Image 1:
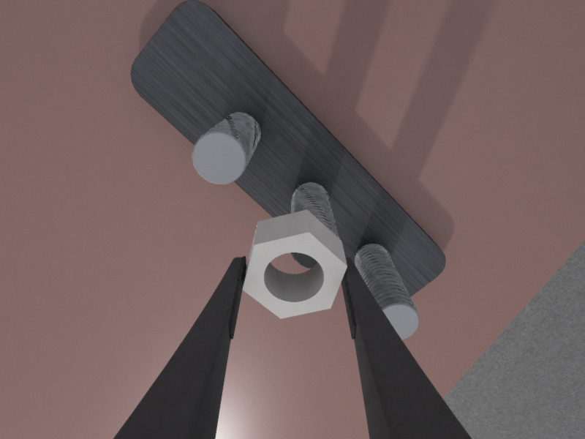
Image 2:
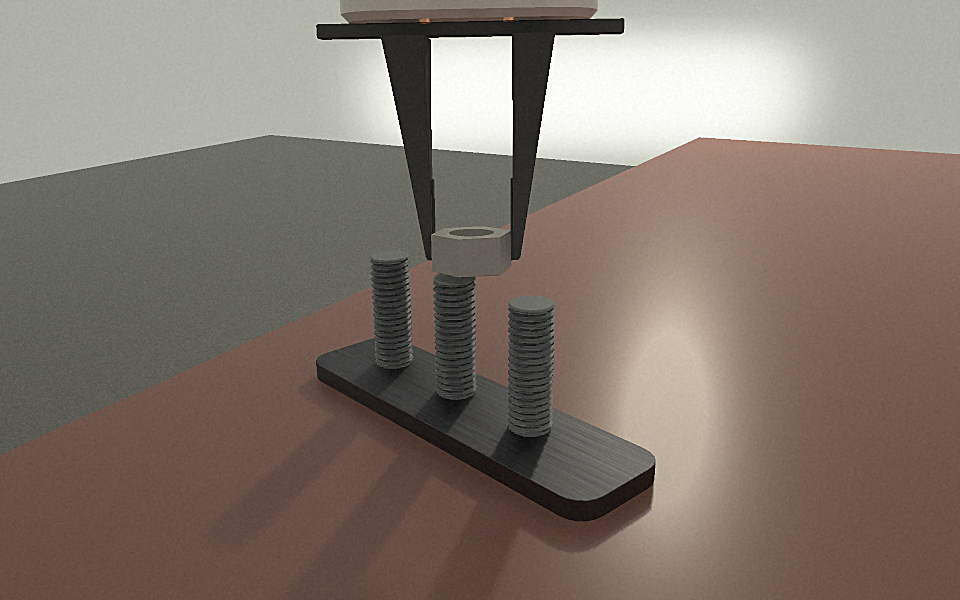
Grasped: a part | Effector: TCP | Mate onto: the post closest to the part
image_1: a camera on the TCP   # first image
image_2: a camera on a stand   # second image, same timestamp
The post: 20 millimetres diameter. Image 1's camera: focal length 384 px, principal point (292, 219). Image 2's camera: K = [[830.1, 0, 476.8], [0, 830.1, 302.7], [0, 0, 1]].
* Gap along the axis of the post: 3.6 mm
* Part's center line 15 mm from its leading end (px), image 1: (293, 274)

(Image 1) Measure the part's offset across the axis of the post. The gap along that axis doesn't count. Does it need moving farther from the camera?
Yes.

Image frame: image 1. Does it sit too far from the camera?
No.
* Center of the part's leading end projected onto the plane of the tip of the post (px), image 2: (472, 276)
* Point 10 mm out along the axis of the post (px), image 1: (316, 260)
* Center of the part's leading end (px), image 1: (293, 251)
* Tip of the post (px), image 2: (454, 276)
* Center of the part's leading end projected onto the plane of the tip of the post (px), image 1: (293, 247)
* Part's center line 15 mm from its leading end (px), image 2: (471, 236)
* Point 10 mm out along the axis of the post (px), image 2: (453, 255)

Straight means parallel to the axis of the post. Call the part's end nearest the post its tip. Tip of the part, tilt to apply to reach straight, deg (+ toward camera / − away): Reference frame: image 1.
-5°

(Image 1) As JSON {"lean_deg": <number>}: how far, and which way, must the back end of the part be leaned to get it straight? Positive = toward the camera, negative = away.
{"lean_deg": 5}

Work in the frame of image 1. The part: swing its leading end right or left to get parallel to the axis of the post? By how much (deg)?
0 deg

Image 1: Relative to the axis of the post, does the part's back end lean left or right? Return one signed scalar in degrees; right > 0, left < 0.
0
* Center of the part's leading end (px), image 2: (472, 269)
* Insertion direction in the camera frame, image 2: [0.01, 0.94, 0.33]
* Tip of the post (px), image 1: (315, 248)
